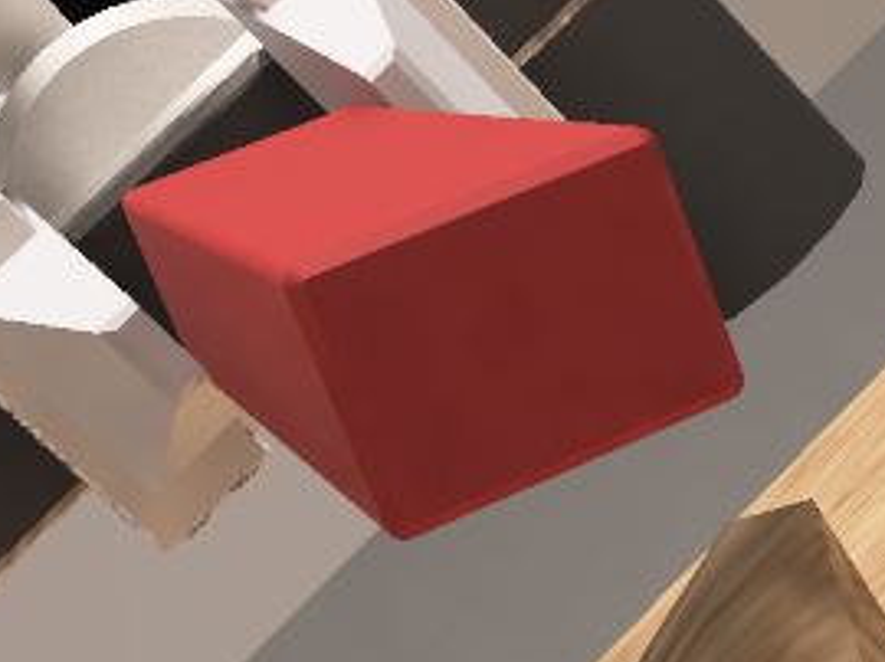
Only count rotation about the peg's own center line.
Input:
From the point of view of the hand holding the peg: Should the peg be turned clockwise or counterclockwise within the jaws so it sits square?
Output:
Clockwise
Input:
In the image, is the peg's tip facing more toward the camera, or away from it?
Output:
Toward
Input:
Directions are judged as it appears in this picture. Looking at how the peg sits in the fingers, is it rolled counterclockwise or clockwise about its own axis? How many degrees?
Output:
Clockwise, 22.6°
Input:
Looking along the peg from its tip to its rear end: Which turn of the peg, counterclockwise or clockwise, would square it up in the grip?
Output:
Counterclockwise
